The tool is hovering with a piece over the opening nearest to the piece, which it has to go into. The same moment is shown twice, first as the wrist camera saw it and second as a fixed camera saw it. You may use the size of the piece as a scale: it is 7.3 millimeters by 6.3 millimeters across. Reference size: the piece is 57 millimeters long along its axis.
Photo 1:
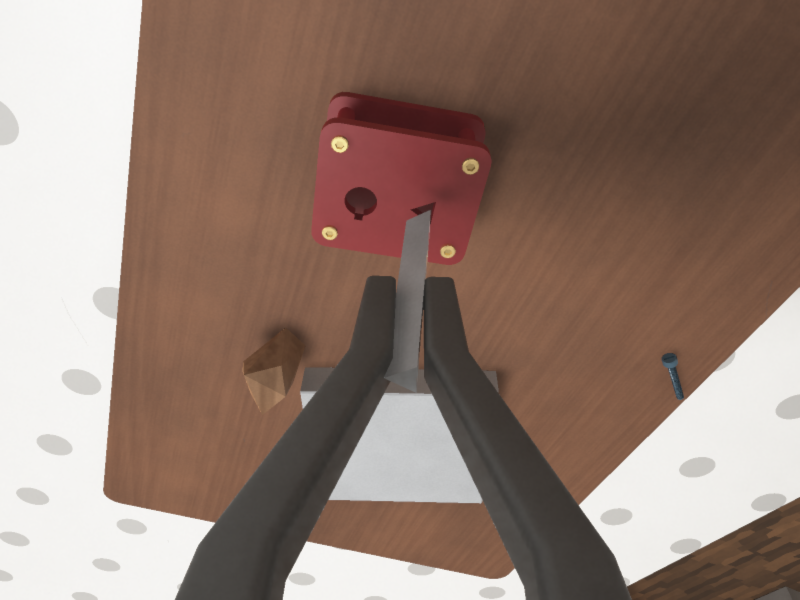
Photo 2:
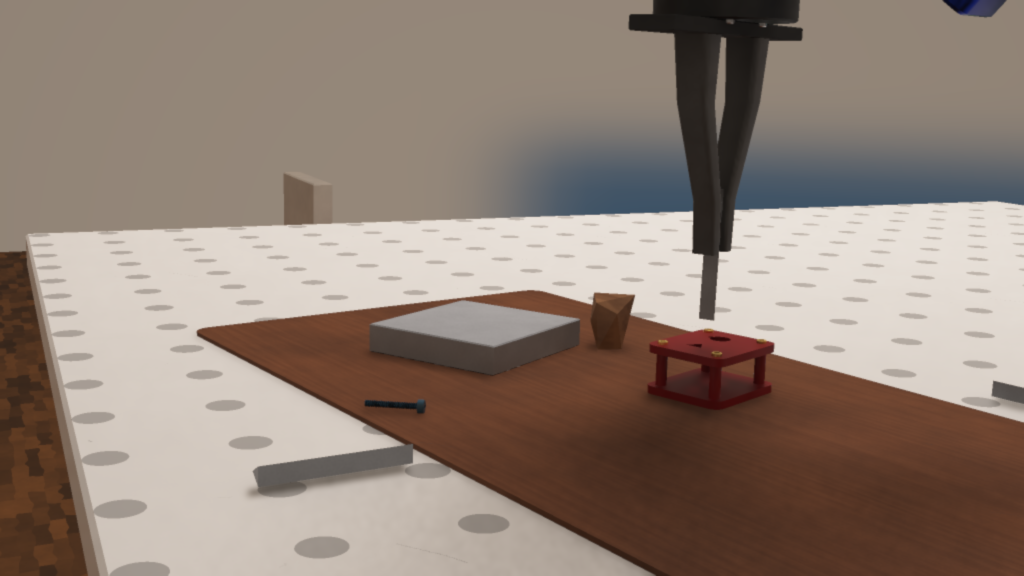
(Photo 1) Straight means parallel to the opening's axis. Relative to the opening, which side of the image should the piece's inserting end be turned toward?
Left

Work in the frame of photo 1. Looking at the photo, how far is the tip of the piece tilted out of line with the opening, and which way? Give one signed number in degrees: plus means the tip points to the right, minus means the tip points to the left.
3°

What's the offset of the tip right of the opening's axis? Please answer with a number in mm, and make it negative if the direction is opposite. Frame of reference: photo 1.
-1.0

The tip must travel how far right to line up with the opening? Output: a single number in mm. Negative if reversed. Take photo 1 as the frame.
+1.0

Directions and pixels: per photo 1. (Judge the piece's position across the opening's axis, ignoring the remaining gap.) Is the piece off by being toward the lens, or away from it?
Toward the lens, 4.5 mm.

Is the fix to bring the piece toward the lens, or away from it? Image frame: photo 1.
Away from the lens, 4.5 mm.

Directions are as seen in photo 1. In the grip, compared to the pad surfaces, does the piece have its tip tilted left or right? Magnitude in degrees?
3° right

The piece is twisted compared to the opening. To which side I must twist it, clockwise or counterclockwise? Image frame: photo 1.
Clockwise

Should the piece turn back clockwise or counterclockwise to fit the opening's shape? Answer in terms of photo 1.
clockwise

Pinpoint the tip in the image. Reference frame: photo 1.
(422, 221)

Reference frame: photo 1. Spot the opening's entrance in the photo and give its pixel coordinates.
(425, 212)

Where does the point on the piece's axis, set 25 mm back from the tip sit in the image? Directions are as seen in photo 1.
(416, 278)

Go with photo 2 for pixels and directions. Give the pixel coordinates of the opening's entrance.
(696, 345)

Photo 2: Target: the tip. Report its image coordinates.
(708, 319)

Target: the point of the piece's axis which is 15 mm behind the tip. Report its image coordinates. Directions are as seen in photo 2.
(710, 285)

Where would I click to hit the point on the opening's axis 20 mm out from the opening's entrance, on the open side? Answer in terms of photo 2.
(698, 300)

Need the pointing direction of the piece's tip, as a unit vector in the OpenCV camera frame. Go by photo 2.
[-0.05, 0.99, 0.13]

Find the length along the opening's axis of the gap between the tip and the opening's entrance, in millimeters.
12.2

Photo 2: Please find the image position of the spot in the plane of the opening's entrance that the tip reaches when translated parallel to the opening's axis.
(706, 346)

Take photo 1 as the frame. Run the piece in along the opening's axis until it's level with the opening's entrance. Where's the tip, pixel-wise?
(422, 198)
